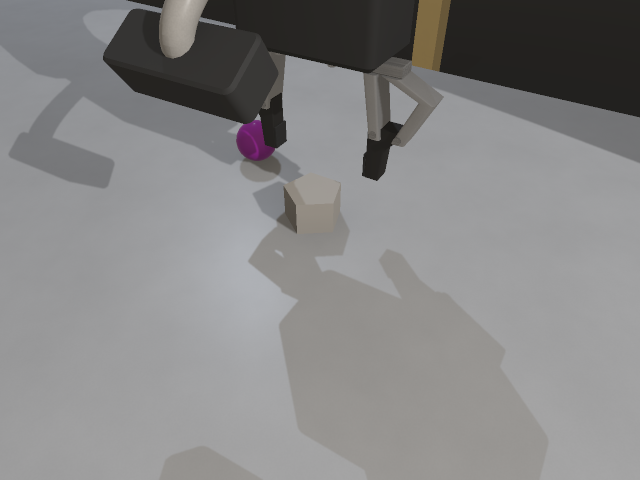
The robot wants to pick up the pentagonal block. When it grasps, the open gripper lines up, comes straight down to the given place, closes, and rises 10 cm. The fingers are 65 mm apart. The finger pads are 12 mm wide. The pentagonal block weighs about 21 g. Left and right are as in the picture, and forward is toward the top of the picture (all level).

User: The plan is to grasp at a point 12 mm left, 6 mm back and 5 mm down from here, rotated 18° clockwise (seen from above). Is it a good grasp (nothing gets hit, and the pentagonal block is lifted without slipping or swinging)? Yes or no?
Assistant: No
